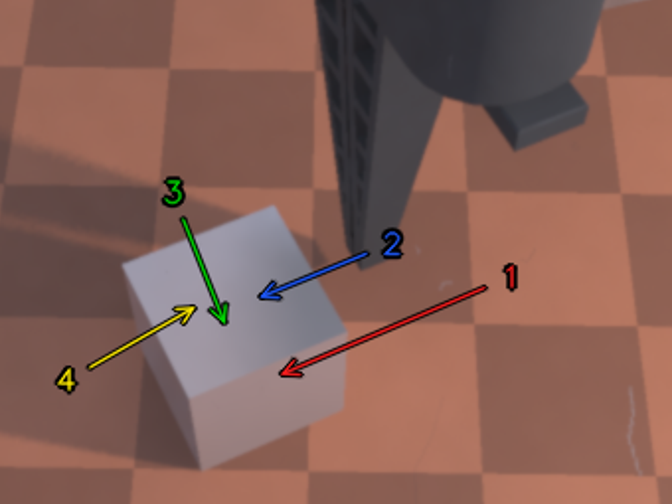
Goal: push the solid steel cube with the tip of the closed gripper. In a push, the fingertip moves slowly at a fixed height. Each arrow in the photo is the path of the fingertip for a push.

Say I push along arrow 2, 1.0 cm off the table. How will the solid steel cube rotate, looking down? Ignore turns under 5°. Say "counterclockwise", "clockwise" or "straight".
counterclockwise
